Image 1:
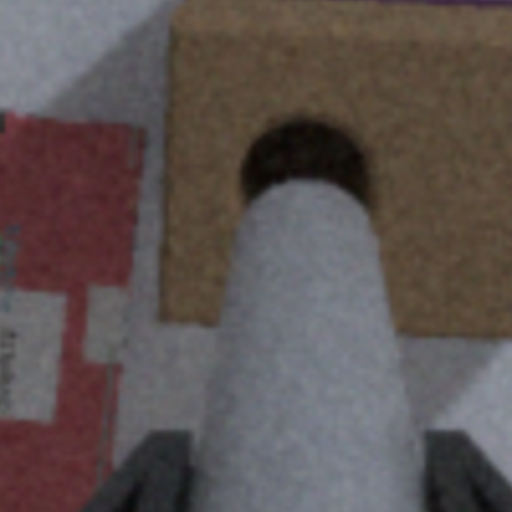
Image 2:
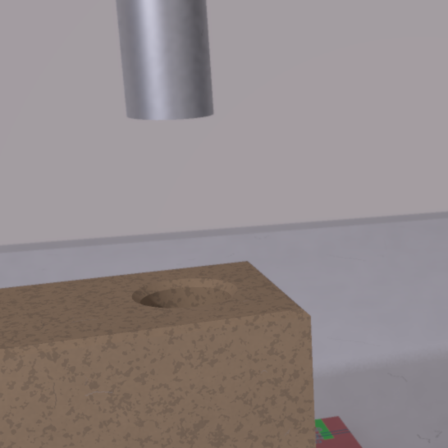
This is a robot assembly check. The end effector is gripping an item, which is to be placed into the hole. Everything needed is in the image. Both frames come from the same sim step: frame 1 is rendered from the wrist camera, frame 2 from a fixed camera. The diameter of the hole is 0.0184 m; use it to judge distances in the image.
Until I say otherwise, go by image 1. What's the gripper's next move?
It's lined up and straight, so slide it straight in.
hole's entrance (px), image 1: (303, 187)
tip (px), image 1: (305, 250)
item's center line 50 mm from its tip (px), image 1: (306, 393)
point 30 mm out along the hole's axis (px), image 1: (303, 238)
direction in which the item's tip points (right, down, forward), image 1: [0.00, -0.15, 0.99]
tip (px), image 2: (170, 114)
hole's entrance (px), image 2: (185, 292)
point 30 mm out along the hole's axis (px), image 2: (173, 146)
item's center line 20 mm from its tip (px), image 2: (161, 7)
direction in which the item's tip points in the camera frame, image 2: [0.00, 0.95, 0.31]
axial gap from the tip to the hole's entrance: 36 mm
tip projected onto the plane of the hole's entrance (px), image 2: (184, 292)
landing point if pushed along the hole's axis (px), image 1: (305, 187)
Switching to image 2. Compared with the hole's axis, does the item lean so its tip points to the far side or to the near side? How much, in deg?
0.0°
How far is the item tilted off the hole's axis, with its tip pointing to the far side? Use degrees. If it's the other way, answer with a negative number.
0.0
